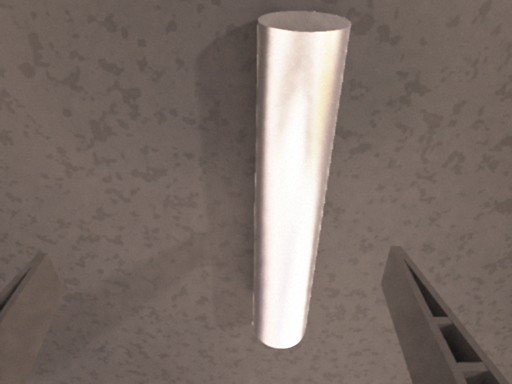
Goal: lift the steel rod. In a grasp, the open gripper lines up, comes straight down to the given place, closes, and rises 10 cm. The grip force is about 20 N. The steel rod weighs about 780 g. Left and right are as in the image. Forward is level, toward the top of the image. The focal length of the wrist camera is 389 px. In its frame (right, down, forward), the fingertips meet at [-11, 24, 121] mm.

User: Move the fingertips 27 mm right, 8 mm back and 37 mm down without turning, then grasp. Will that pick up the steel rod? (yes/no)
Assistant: no

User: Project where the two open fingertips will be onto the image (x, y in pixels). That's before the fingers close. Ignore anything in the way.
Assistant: [167, 216] and [421, 211]

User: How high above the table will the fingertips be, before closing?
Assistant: 23 mm
